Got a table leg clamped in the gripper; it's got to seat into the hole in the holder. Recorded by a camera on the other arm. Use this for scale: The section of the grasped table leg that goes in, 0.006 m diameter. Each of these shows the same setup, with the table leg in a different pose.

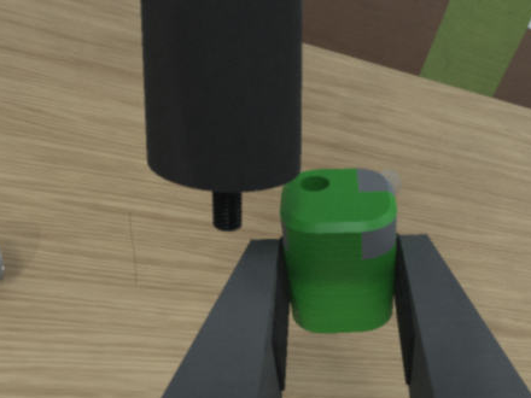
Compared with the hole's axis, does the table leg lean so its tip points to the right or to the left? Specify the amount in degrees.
left, 8 degrees
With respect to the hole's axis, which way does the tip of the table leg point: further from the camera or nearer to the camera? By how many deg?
nearer, 6 degrees
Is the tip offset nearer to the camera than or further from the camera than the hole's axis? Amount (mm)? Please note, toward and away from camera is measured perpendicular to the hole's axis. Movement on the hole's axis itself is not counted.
nearer, 17.6 mm

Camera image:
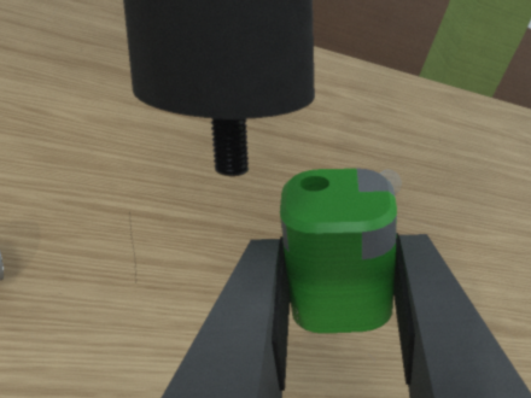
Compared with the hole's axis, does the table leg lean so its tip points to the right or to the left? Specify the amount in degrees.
left, 6 degrees
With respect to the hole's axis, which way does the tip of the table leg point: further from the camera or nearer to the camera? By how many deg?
nearer, 6 degrees
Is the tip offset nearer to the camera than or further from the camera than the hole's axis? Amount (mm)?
nearer, 26.0 mm

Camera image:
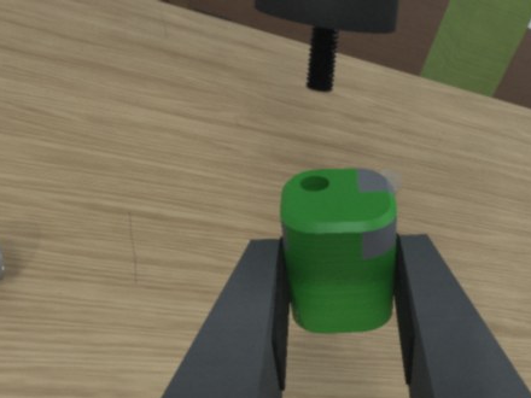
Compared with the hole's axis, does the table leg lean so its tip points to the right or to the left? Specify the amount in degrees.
left, 9 degrees
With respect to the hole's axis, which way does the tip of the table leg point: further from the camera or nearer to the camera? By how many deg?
nearer, 9 degrees
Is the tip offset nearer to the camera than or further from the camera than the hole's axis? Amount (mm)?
further, 2.1 mm
